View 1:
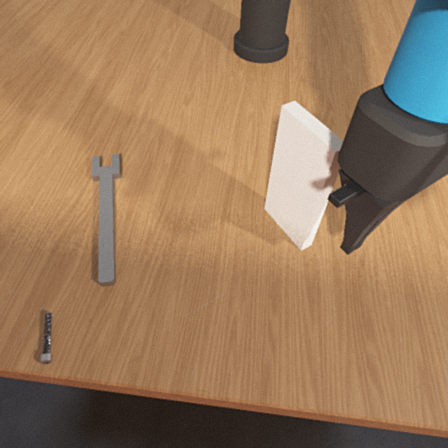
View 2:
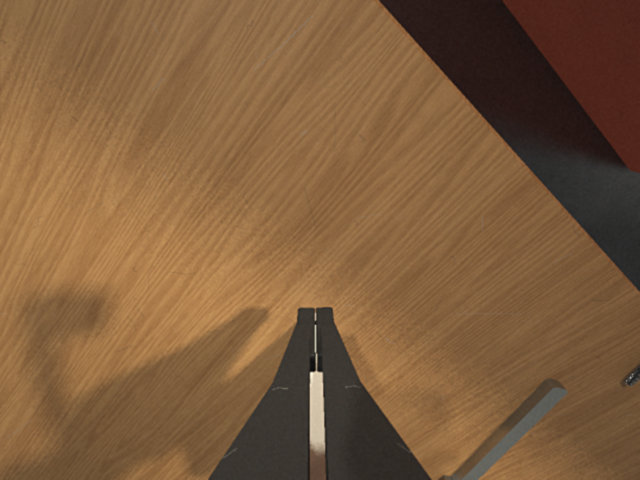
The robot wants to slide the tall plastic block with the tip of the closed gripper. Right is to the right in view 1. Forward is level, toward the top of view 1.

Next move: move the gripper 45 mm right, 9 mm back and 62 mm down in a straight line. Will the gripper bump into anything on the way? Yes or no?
Yes
